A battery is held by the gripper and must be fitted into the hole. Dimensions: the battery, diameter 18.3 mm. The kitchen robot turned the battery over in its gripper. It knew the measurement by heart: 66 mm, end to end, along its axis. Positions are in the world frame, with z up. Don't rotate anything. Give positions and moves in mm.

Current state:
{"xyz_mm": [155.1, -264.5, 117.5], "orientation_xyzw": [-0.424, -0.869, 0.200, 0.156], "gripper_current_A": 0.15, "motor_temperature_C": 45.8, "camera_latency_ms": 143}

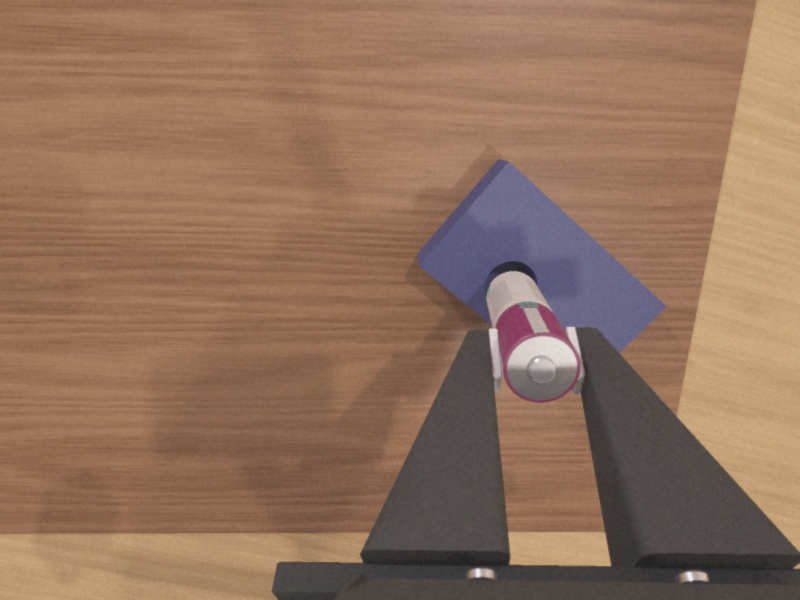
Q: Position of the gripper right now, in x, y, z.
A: [155.1, -264.5, 117.5]

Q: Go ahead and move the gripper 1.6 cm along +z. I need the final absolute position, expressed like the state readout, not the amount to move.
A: [155.1, -264.5, 133.5]

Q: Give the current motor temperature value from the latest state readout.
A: 45.8 C
